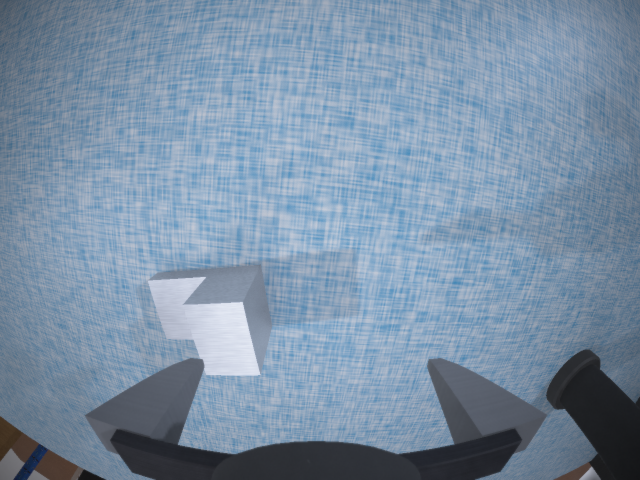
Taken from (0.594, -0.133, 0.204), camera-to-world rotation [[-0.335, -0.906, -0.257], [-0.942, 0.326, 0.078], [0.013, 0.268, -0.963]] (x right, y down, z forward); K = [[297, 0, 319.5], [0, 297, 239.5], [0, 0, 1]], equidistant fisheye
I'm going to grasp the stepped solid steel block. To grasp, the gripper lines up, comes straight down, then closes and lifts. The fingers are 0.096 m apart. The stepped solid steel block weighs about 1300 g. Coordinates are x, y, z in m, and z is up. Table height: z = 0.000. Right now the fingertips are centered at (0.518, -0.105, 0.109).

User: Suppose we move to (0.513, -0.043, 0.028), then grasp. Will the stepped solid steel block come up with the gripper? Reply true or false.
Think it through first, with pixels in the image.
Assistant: Open fingertips: (174, 315) and (303, 321)
Their height above the table: 0.028 m
Way in: clear.
The fingers overlap it by 0.032 m from their tips.
Width at the pads: 0.038 m
Once gripped, the pads press on it about 5° from head-on.
Weight: about 1300 g
Center of mass: (219, 314), 0.013 m horizontally from the middle of where it's gripped
The pads can hold that.
Answer: true

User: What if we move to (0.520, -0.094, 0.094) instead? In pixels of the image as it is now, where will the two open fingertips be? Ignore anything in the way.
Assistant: (192, 344) and (395, 348)

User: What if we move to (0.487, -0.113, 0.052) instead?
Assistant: (266, 340) and (418, 337)

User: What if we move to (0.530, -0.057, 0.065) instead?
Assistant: (154, 315) and (313, 323)

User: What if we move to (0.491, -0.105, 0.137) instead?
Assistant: (217, 451) and (454, 443)

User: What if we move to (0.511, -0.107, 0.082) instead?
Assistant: (228, 339) and (416, 338)

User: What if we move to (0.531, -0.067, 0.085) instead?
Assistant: (149, 327) and (331, 337)

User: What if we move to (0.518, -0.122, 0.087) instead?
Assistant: (247, 327) and (445, 323)
